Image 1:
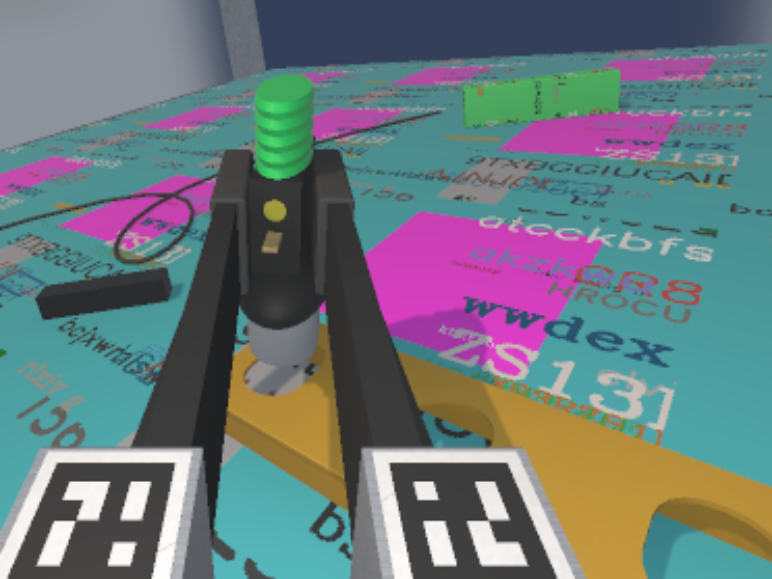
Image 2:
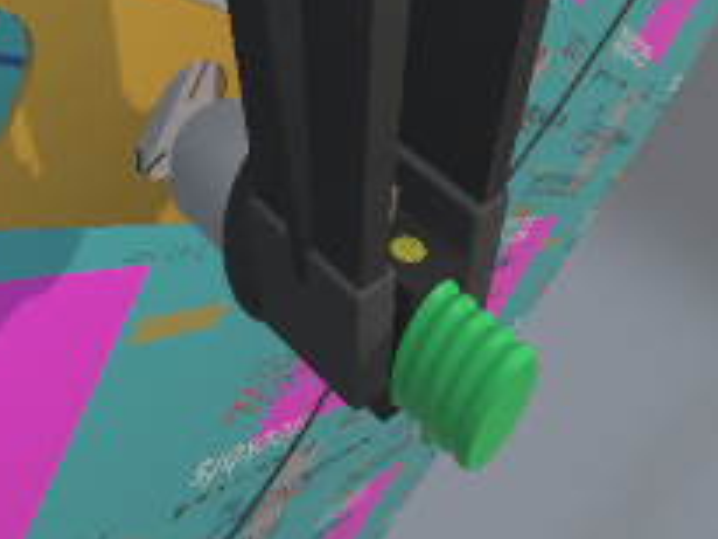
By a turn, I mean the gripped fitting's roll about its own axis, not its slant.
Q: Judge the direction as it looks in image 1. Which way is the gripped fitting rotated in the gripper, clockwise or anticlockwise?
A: Clockwise

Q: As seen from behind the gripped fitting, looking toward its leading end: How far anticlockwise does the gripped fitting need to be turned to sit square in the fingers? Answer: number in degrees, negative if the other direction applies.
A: 8

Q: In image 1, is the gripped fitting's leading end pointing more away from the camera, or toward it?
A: Away

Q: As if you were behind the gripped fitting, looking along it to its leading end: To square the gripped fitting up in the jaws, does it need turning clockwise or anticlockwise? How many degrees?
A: Anticlockwise, 8 deg
